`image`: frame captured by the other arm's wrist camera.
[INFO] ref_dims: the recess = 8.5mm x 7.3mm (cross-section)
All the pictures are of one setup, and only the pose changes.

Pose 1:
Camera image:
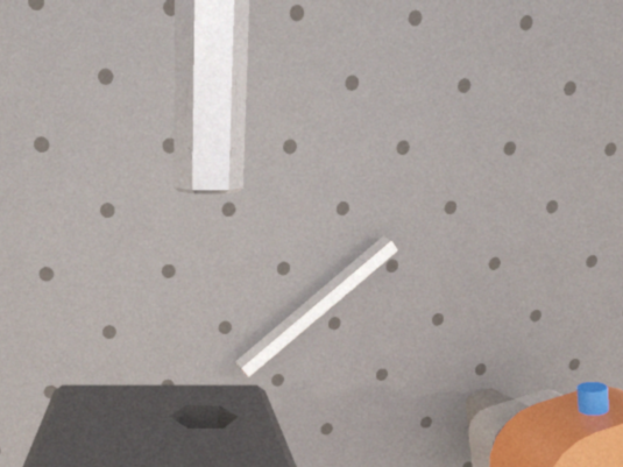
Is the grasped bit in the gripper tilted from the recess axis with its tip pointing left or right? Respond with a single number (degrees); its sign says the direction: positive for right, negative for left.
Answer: 0
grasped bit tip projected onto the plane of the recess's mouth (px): (203, 416)

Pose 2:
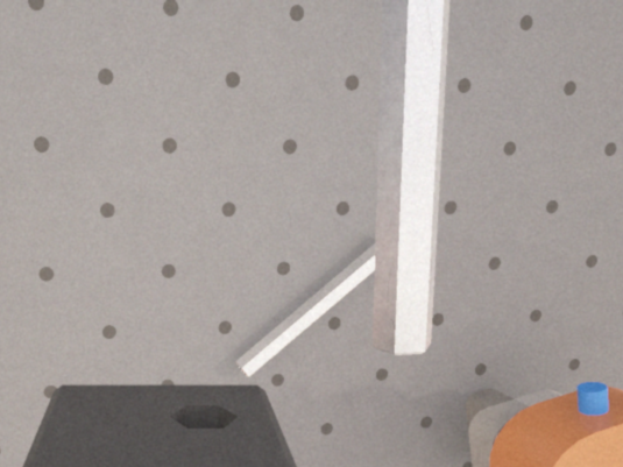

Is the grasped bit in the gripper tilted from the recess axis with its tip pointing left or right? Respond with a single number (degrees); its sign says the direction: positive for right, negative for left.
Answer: 3
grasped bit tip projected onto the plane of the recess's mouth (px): (397, 390)

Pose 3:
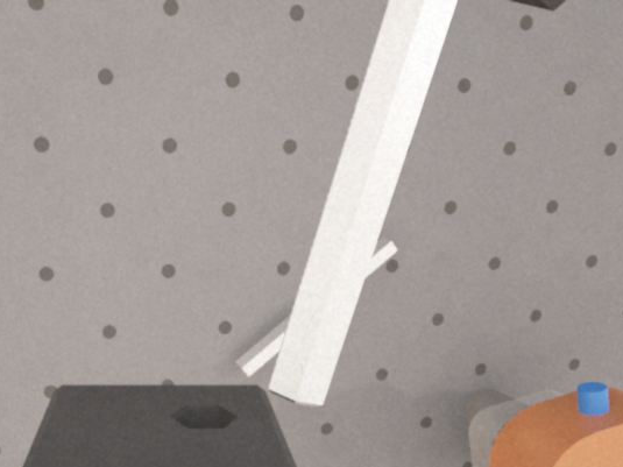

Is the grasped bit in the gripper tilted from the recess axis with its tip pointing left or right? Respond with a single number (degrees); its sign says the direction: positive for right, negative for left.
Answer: -14
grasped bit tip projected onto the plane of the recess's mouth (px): (293, 412)

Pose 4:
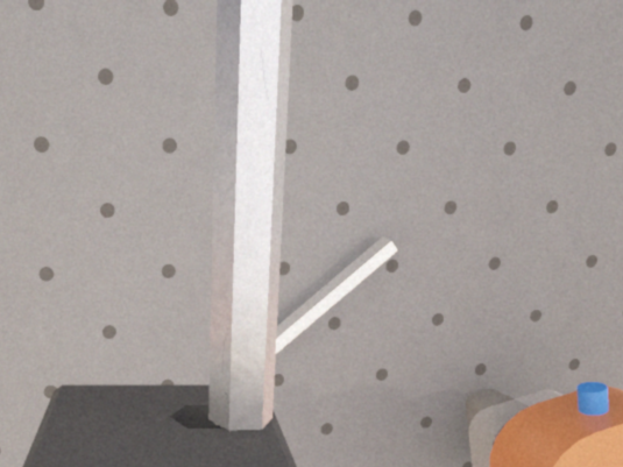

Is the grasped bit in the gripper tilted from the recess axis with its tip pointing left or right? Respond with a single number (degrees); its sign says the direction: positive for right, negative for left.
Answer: 0
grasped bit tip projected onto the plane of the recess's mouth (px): (240, 423)

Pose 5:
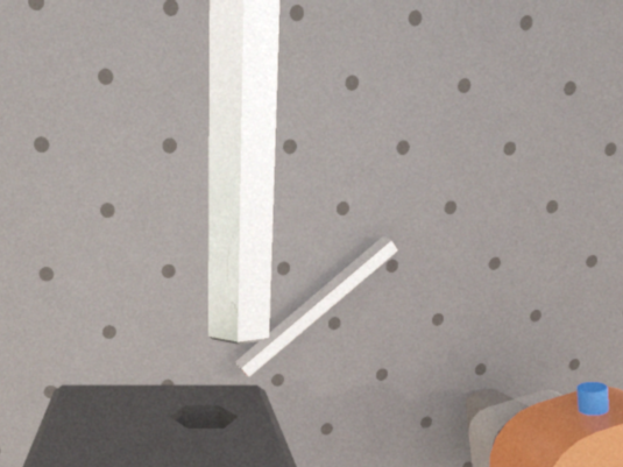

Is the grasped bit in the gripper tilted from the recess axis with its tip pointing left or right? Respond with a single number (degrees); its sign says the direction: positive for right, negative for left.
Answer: 1
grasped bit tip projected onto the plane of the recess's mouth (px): (235, 426)
